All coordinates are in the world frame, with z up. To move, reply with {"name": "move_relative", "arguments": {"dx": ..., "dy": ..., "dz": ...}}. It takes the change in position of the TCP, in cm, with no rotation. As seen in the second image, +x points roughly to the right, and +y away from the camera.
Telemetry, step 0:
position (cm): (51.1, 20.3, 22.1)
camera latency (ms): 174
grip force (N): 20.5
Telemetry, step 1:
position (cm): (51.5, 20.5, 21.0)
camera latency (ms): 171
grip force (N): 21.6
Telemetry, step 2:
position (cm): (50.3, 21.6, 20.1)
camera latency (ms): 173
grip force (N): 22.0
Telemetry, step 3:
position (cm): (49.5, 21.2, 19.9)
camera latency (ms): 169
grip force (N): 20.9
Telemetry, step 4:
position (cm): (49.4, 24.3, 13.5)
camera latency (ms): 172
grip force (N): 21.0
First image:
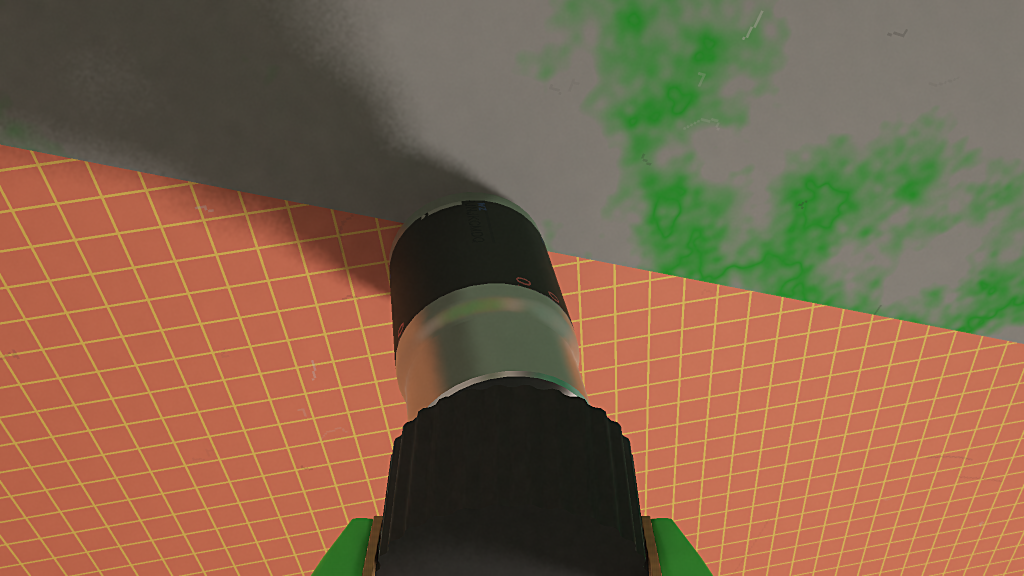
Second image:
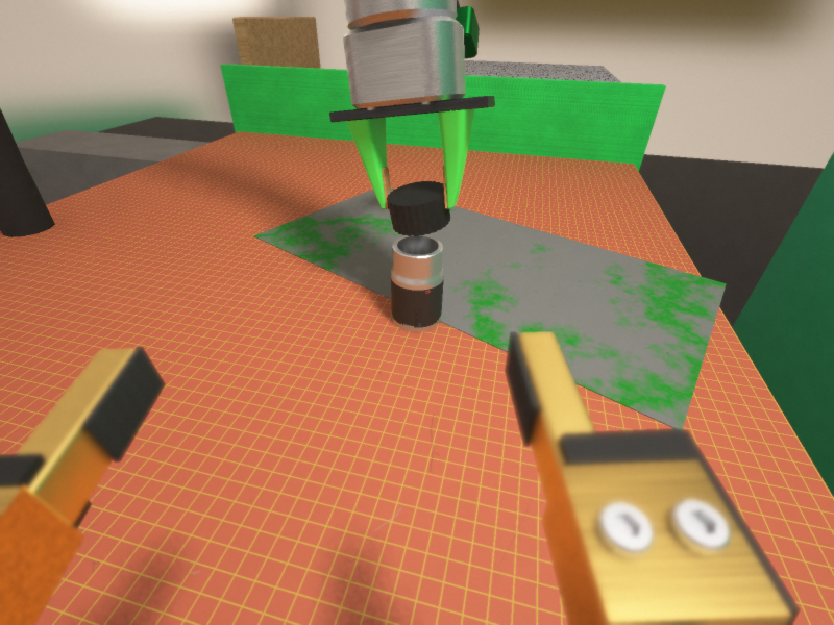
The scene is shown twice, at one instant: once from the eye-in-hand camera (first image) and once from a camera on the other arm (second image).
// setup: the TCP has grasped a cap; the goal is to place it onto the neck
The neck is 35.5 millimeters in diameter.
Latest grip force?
21.0 N
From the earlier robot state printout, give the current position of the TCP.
(49.4, 24.3, 13.5)
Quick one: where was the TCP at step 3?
(49.5, 21.2, 19.9)
